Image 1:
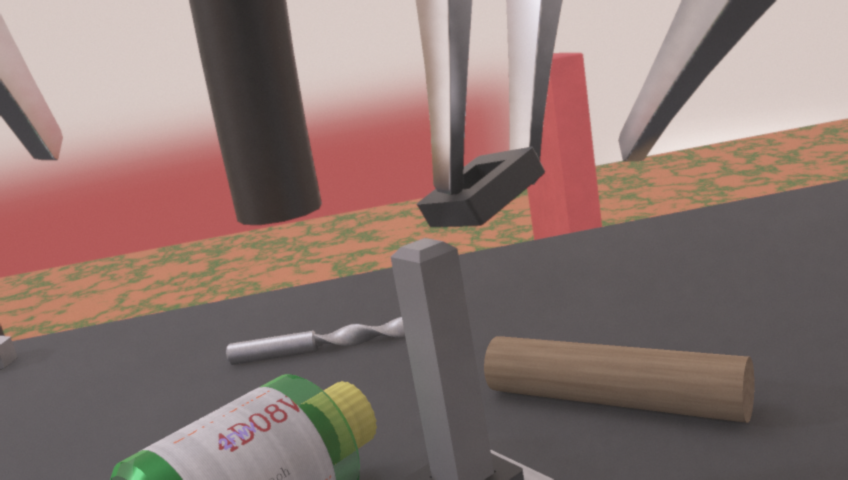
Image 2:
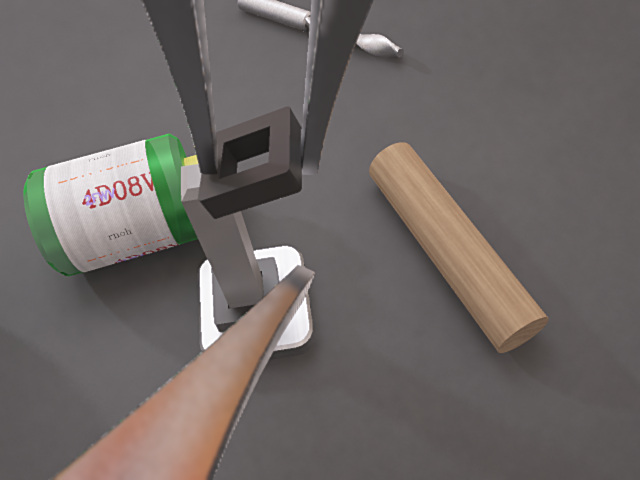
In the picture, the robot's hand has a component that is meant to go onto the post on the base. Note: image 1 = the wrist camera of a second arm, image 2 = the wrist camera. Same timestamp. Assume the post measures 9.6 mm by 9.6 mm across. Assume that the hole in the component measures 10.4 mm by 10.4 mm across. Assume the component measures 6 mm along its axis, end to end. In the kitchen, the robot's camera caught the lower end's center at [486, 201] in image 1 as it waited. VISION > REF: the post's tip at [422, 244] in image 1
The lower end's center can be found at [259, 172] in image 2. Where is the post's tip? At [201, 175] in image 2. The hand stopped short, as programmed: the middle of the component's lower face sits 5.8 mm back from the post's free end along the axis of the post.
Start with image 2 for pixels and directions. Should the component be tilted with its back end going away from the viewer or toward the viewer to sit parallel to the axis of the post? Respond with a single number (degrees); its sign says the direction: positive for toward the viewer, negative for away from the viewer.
13

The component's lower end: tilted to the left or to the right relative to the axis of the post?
right

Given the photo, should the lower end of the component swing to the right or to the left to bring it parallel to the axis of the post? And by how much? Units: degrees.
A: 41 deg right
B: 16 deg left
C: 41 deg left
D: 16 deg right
B

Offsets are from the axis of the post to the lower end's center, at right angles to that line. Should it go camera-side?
No.

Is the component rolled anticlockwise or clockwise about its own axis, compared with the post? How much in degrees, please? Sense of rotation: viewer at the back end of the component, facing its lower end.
clockwise, 5 deg
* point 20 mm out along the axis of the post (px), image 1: [404, 143]
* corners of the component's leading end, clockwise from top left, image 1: [428, 228], [490, 179], [548, 171], [481, 227]
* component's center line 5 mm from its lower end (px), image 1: [474, 179]
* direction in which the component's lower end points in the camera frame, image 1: [0.49, 0.82, 0.29]
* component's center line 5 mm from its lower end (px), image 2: [247, 155]
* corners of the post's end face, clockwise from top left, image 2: [186, 166], [214, 162], [216, 184], [187, 188]
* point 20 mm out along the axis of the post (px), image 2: [175, 107]
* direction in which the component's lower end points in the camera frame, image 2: [0.39, 0.59, 0.71]
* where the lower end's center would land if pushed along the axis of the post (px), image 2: [263, 189]
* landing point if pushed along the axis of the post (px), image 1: [490, 228]

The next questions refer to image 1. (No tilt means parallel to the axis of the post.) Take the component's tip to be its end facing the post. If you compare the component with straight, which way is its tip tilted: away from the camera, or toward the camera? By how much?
Away from the camera, 4 degrees

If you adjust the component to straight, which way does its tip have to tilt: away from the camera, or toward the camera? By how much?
Toward the camera, 4 degrees
